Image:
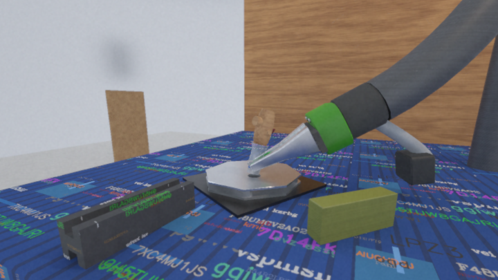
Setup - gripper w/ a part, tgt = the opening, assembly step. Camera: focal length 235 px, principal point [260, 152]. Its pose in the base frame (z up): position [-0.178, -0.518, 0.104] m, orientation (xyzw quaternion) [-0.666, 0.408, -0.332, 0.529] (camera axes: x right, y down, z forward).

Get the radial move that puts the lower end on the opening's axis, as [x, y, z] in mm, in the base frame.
[1.3, -1.0, 0.0]
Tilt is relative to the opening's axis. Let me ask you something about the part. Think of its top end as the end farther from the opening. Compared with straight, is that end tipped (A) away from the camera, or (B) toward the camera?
A
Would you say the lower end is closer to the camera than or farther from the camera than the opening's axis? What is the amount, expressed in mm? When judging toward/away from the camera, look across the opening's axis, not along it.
Hard to tell from this view: somewhere between 11 mm closer and 5 mm farther. I'd look again from closer, or from another side.
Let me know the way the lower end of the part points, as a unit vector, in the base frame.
[-0.19, 0.15, -0.97]
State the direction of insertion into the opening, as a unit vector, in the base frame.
[0.00, 0.00, -1.00]
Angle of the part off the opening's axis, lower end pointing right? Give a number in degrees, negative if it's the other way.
-13
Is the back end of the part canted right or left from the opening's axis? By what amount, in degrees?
Right, 13°
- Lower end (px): [253, 173]
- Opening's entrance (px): [254, 175]
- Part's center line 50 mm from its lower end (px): [262, 132]
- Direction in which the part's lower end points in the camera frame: [-0.24, 0.97, 0.11]
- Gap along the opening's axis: 3 mm
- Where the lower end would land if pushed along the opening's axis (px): [253, 175]
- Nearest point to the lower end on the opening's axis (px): [254, 172]
